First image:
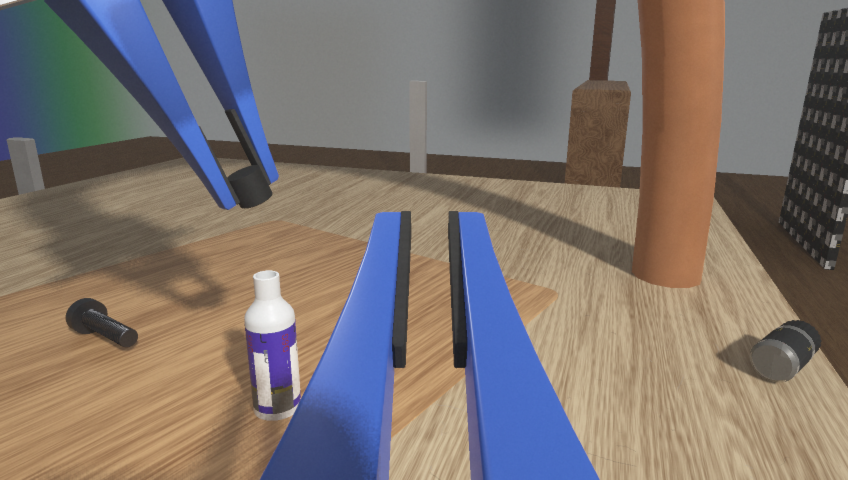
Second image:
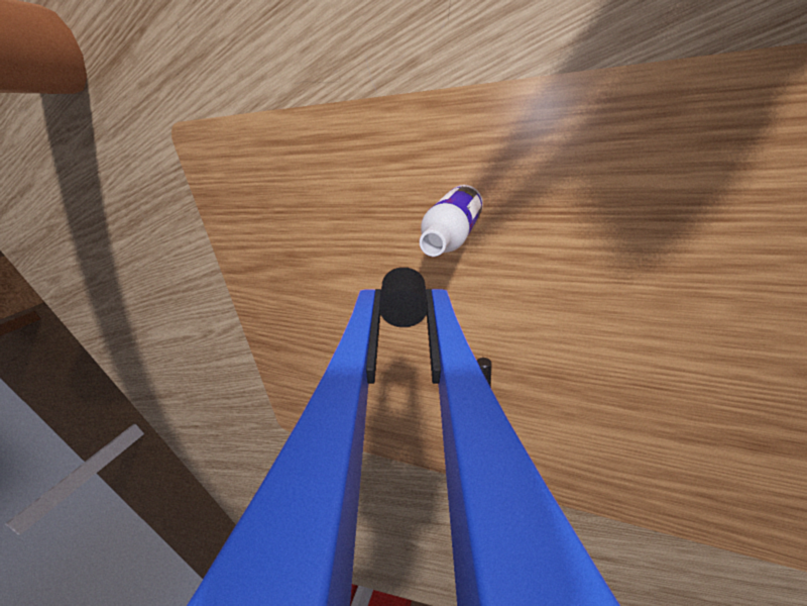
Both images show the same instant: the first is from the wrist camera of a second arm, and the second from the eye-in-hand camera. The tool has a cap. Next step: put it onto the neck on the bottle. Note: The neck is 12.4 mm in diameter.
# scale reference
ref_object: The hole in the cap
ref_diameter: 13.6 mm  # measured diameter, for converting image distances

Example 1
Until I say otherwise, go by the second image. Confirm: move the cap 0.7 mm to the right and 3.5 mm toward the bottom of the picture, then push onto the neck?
Not yet. That move goes the wrong way. Swing the cap's tail end 19.6° to the left and 7.0° toward the top of the picture, pivoting on its leading end. Move the cap 0.7 mm to the right and 3.5 mm toward the top of the picture. Then guide it straight on.
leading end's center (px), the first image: (256, 200)
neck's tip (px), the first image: (266, 275)
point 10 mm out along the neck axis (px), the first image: (264, 255)
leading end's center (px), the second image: (403, 285)
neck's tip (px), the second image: (432, 243)
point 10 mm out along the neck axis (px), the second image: (426, 251)
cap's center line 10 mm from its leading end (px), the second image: (403, 301)
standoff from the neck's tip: 37.1 mm
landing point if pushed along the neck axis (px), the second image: (430, 250)
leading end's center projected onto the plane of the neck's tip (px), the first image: (263, 272)

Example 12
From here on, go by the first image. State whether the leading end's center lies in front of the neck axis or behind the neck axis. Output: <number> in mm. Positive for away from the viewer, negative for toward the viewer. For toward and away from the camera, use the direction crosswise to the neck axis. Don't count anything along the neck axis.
3.4
